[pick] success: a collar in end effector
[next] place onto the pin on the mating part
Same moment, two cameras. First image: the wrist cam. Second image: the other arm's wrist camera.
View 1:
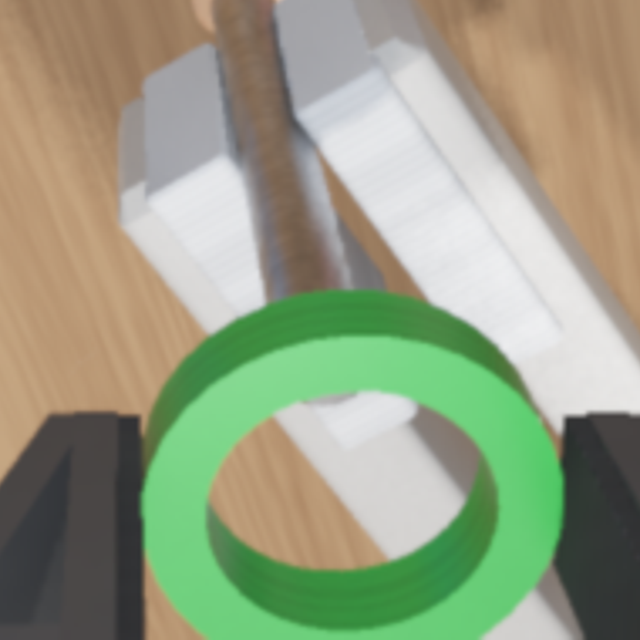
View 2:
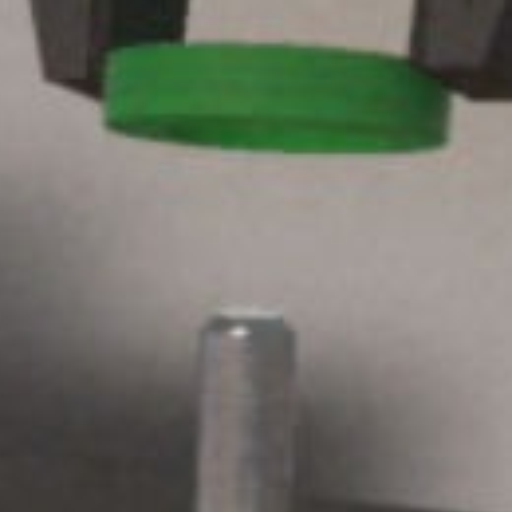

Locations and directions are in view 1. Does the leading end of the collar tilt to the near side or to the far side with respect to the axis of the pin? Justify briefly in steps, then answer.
If it were straight, the collar would be seen about 48° from end-on
It's seen about 41° from end-on
Its back end leans 48 - 41 = 7° to the near side, so its leading end points to the far side
So: far side
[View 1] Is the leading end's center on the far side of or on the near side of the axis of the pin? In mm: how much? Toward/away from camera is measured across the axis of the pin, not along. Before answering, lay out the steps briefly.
View 1: leading end at (340, 458), pin at (328, 381)
View 2: leading end at (275, 137), pin at (248, 313)
Let g be the gap along the axis, d the offset away from view 1's camera, and s the offset to the right in view 1
s ≈ -0.3 mm
In view 1 it looks 4.5 mm out along the axis: 0.71 g + 0.7 d = 4.5
In view 2 it looks 12.5 mm out along the axis: 0.99 g - 0.11 d - 0.04 s = 12.5
Solving: g = 12.0 mm, d = -5.7 mm
So: 5.7 mm to the near side
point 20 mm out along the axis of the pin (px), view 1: (384, 633)
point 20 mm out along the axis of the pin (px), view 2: (256, 18)
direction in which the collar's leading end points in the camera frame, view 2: [-0.05, 0.98, 0.19]
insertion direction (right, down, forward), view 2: [-0.02, 0.95, 0.31]
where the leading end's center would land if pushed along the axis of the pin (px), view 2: (269, 305)
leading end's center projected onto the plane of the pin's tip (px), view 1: (310, 322)
